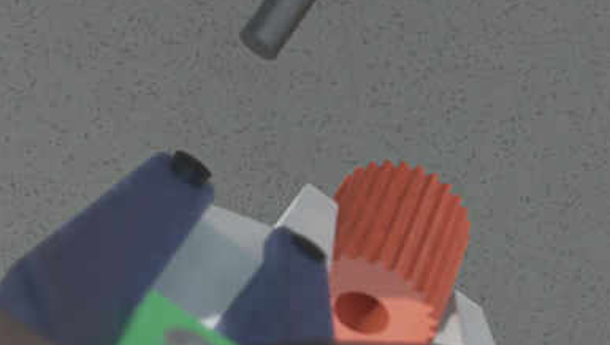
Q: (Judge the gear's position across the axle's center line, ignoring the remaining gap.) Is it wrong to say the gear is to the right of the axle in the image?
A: No
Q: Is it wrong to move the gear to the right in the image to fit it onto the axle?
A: Yes
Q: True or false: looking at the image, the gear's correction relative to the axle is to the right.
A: False
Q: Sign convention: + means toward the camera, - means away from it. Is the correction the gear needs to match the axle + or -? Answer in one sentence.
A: The correction is +.
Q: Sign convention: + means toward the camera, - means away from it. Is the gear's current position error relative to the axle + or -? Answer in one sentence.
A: The error is -.
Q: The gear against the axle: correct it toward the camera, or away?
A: toward the camera
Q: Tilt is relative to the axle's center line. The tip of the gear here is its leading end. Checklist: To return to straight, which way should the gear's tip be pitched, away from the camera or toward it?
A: The tip should be pitched 31° toward the camera.
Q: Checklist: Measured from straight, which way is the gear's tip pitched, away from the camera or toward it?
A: The tip is pitched 31° away from the camera.
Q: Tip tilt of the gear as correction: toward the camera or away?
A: As correction, the tip should be tilted 31° toward the camera.
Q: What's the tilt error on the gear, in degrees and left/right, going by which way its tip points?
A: 4° left
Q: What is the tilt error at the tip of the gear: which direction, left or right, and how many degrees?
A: Left, 4°
